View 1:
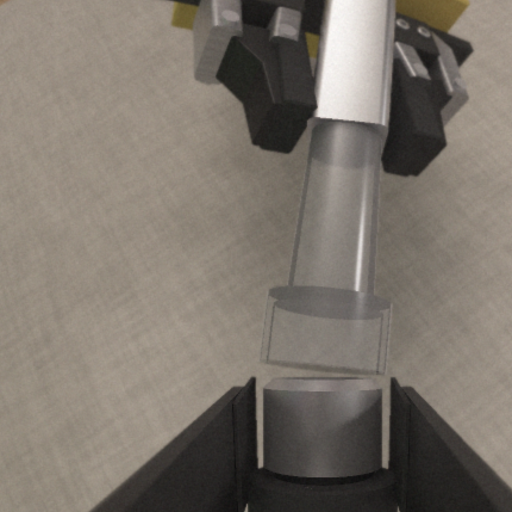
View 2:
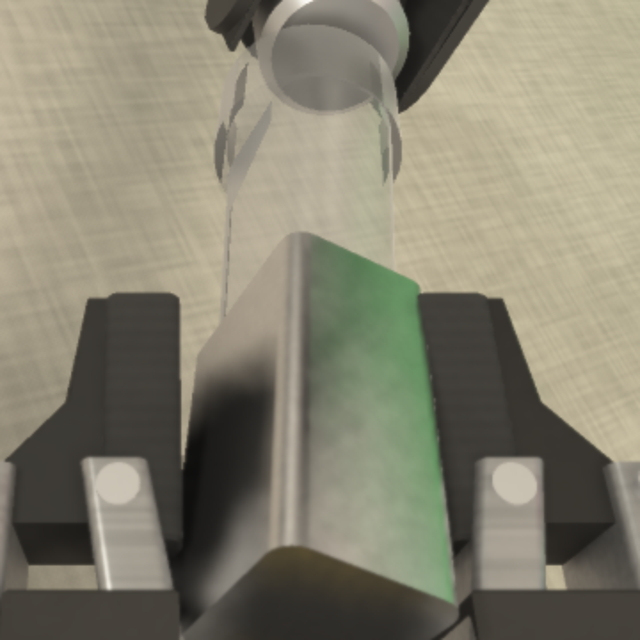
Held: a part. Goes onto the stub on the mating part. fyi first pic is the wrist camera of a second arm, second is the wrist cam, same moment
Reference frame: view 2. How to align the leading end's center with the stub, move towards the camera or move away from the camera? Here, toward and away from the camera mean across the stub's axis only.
towards
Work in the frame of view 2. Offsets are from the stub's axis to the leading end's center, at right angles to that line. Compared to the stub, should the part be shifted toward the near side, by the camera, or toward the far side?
Toward the near side, 6 mm.
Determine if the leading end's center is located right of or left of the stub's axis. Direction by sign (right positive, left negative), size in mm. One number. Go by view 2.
-6
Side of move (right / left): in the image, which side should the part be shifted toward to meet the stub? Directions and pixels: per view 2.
Right
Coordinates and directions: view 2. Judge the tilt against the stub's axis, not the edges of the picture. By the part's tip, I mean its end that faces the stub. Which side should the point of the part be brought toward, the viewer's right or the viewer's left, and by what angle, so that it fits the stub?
The viewer's left, 7°
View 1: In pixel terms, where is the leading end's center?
(322, 369)
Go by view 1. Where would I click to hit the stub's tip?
(322, 378)
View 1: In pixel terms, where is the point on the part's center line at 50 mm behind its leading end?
(343, 162)
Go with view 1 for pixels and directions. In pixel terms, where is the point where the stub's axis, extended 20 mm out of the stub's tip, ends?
(322, 281)
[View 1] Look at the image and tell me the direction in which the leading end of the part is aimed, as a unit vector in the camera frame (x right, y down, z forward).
[-0.10, 0.96, -0.24]
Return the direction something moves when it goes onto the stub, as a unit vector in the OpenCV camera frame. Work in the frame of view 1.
[0.00, 0.98, -0.18]
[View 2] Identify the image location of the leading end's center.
(307, 105)
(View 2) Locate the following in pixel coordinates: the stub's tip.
(334, 55)
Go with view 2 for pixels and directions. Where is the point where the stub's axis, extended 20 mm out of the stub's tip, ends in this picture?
(352, 120)
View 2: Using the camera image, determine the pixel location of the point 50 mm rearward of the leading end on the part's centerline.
(304, 306)
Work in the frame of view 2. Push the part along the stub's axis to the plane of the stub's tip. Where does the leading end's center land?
(306, 99)
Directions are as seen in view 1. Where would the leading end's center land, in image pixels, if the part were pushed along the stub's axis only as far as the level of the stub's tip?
(322, 377)
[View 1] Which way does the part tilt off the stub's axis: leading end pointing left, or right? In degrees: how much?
left, 6°
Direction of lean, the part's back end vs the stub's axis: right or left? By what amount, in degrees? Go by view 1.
right, 6°
